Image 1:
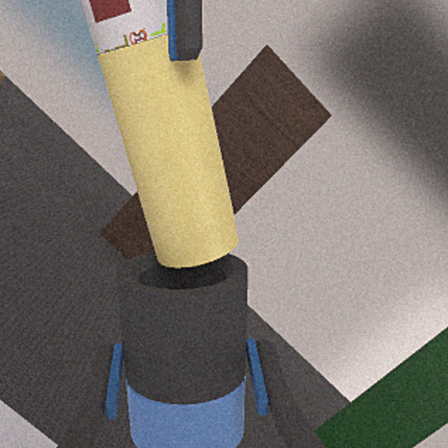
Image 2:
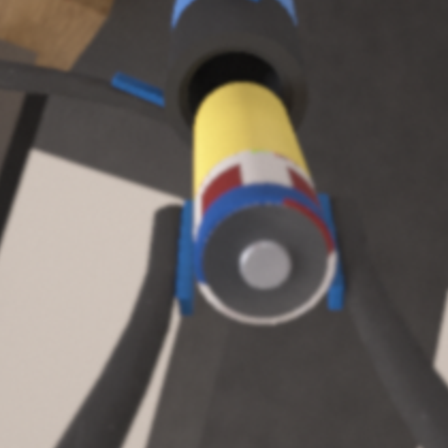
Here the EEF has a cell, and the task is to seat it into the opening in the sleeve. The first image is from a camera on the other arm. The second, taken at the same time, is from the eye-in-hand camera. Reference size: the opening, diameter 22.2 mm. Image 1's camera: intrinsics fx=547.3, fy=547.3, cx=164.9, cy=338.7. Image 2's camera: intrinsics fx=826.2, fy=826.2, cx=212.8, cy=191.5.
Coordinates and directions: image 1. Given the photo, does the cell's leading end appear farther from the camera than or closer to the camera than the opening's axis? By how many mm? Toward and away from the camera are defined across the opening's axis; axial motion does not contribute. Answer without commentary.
farther, 3.3 mm
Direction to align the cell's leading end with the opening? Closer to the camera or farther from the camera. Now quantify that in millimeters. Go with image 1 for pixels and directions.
closer, 3.3 mm
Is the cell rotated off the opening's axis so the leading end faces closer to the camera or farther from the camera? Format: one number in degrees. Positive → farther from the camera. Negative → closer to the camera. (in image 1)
3.1
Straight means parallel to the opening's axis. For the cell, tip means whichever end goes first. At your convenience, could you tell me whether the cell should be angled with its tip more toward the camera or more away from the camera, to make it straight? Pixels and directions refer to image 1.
Toward
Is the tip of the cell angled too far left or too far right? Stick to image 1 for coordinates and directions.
Too far right
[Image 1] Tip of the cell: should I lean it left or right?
Left.
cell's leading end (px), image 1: (198, 249)
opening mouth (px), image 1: (181, 269)
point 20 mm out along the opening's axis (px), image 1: (179, 188)
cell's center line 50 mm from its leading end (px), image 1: (142, 30)
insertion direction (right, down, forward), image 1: [0.05, 0.88, 0.47]
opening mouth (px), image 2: (235, 99)
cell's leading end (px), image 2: (241, 127)
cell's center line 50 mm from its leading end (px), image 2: (256, 211)
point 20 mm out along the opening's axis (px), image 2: (236, 144)
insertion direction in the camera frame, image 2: [0.01, -0.55, 0.83]
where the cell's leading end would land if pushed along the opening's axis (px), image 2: (241, 119)
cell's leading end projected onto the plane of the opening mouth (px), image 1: (198, 264)
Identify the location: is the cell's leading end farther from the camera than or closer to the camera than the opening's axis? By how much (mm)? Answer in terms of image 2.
farther, 5.2 mm
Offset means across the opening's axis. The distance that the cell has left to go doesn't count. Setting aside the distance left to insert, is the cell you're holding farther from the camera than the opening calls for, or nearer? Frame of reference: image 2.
Farther
